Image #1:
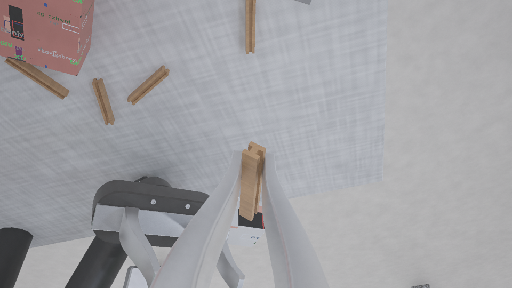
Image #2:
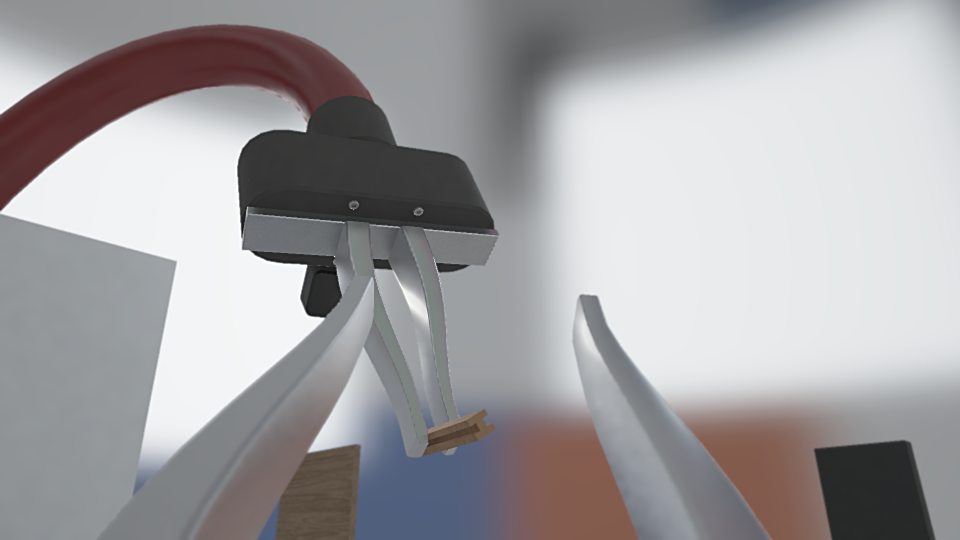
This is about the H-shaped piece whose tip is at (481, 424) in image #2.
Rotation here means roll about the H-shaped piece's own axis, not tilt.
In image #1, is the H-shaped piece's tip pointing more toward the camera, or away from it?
Away
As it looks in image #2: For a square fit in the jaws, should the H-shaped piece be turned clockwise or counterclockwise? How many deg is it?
Clockwise, 27 degrees
